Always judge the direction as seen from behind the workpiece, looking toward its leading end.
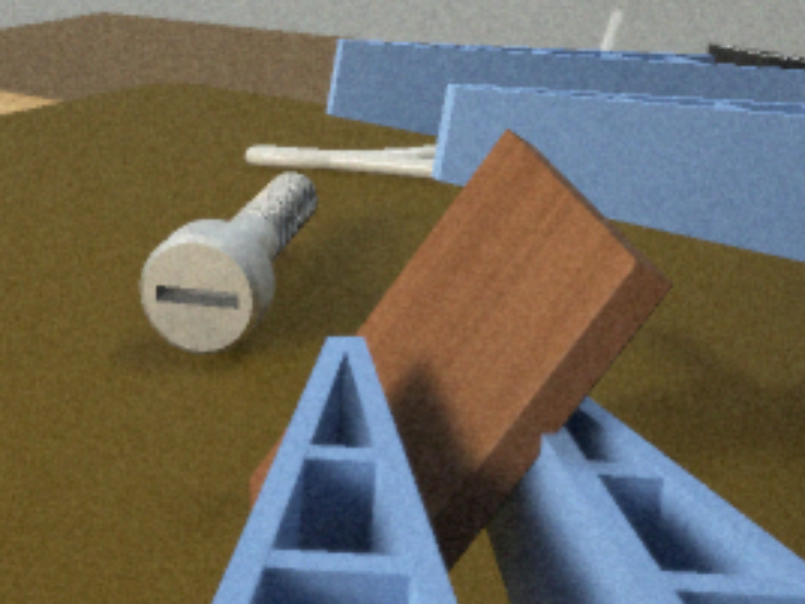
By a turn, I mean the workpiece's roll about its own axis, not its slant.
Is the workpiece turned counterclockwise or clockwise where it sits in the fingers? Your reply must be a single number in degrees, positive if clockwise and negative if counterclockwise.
30
